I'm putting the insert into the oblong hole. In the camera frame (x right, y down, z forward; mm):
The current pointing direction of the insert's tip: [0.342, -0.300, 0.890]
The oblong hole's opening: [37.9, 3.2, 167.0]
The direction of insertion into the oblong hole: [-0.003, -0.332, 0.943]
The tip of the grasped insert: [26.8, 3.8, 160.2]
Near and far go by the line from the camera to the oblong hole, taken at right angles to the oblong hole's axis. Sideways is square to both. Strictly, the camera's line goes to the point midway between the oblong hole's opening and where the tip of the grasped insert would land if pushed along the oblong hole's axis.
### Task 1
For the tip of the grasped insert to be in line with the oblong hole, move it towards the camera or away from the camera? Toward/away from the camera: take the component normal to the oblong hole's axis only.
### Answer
away

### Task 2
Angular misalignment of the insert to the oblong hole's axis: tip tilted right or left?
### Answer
right

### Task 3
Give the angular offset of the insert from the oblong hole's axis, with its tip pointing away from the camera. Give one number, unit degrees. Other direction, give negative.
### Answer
+11

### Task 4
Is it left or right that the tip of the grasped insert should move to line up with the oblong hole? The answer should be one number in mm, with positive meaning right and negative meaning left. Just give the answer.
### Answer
+9
